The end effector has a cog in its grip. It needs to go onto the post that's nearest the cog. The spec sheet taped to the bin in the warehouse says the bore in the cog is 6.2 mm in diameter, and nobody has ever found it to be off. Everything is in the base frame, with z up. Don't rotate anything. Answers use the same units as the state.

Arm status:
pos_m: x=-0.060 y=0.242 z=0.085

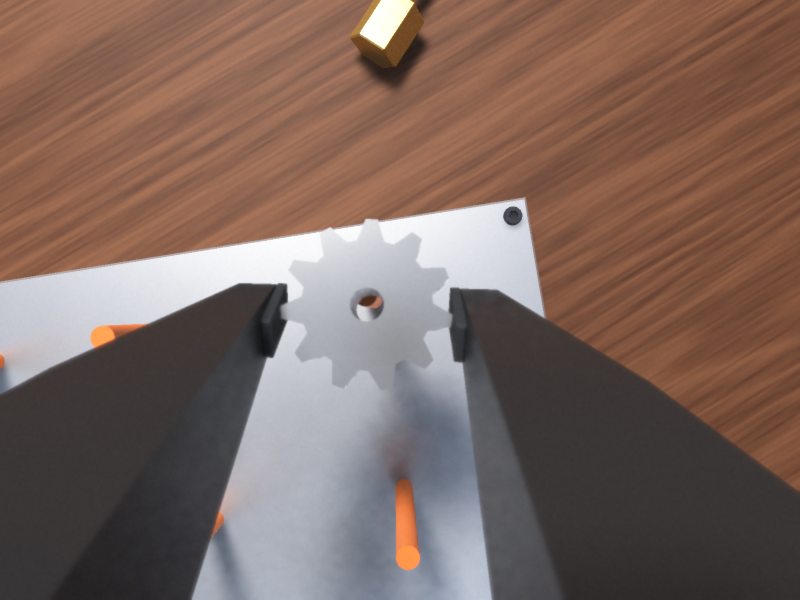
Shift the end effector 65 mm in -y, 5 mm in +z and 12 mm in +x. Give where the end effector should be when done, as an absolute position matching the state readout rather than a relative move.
x=-0.048 y=0.177 z=0.090
